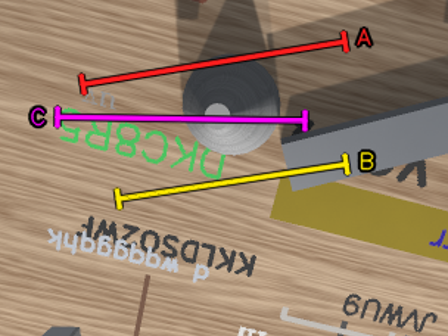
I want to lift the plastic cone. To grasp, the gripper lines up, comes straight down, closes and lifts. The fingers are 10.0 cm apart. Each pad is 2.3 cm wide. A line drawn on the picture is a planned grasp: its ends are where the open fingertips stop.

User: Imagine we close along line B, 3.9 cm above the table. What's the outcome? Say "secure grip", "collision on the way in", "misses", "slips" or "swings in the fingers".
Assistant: misses
